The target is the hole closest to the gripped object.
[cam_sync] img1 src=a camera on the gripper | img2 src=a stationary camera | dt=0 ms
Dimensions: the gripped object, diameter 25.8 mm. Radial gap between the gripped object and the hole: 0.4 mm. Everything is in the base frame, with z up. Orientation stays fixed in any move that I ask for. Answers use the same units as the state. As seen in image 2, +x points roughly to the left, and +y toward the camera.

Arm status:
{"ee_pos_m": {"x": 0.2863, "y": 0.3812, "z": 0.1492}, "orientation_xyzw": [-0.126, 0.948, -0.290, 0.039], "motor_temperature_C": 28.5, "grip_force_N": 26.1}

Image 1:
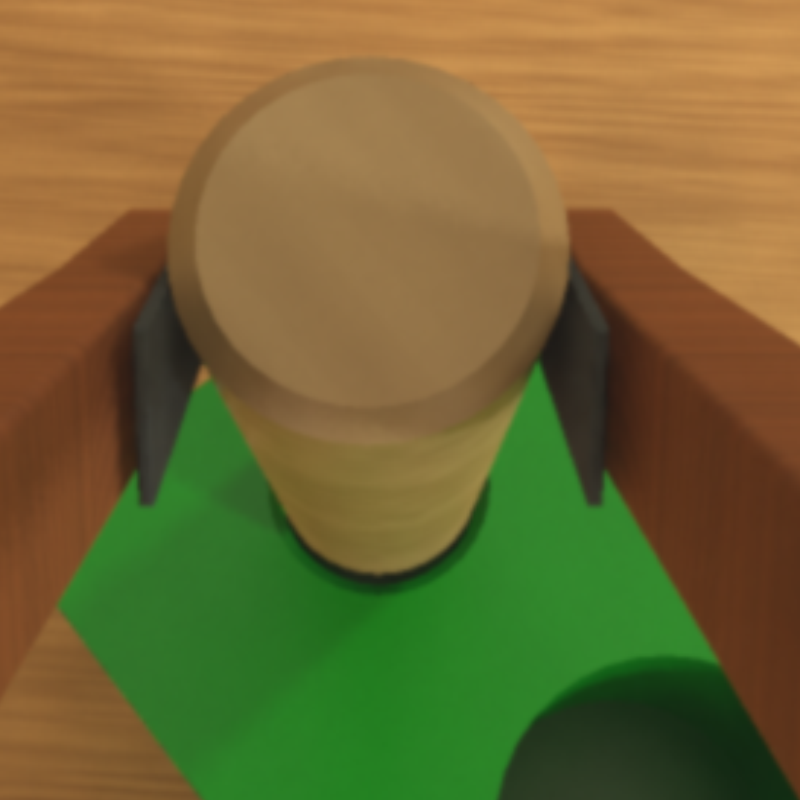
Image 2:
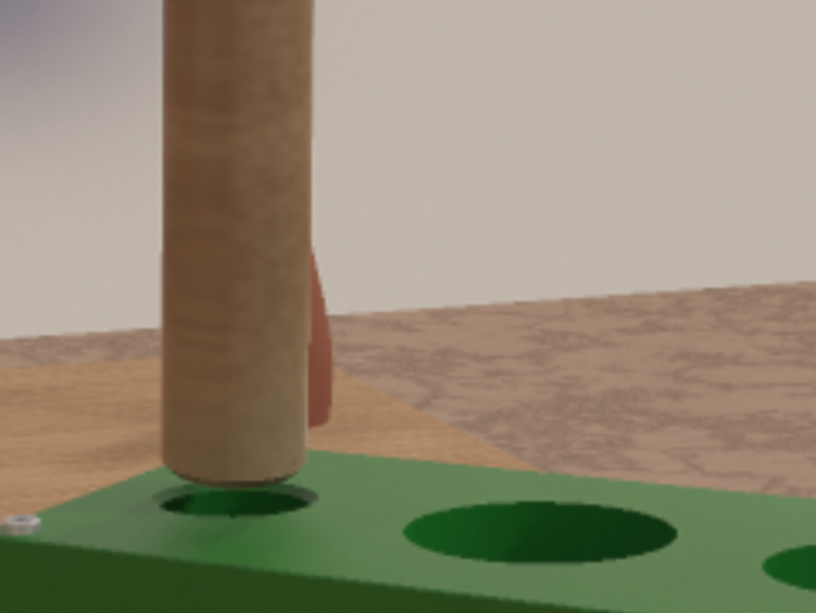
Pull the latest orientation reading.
[-0.126, 0.948, -0.290, 0.039]

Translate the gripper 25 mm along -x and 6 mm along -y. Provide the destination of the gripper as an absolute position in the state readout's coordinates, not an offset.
{"x": 0.2613, "y": 0.3752, "z": 0.1492}
